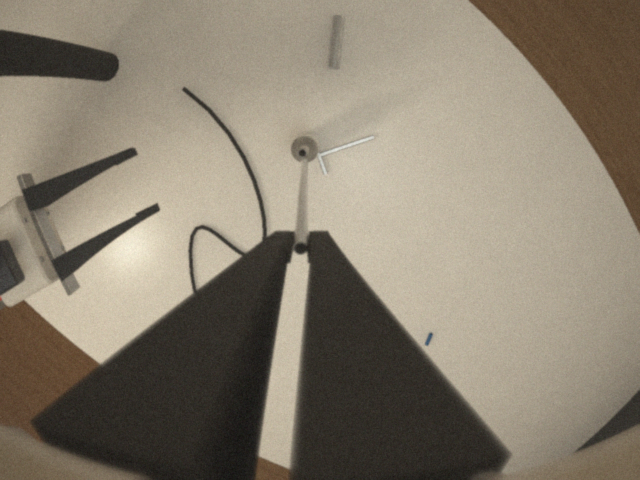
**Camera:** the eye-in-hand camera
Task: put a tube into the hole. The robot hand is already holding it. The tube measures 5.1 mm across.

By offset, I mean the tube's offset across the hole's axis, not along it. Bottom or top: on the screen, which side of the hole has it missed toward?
bottom
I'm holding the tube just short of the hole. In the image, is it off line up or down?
down
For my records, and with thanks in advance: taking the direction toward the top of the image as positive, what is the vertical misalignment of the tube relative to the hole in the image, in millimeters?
-2.0 mm
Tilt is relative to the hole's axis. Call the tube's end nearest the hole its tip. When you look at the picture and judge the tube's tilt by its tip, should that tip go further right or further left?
The tip should go further right.
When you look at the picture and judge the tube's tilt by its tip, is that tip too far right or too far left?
The tip is too far left.
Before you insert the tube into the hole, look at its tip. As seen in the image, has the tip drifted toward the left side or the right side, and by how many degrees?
The left side, 2 degrees
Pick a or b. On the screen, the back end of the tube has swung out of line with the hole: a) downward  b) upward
a
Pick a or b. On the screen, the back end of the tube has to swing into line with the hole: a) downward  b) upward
b
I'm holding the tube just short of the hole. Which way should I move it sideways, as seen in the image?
Left.
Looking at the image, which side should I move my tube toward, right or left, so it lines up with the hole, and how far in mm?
Left, 5.1 mm
